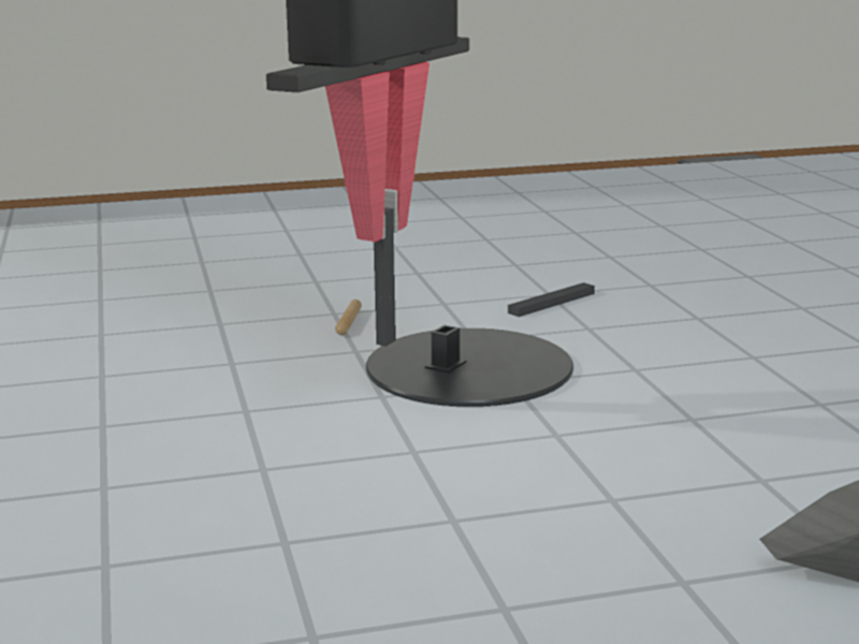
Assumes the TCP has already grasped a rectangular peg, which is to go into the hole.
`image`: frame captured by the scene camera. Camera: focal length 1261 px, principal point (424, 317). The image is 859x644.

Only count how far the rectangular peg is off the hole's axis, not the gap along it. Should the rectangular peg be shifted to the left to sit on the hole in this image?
No

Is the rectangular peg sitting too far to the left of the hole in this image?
Yes

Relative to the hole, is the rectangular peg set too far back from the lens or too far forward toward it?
Too far forward toward the lens, 32.1 mm.

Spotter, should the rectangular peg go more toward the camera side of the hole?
No

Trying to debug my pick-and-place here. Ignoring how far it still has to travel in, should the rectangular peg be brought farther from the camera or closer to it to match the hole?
Farther
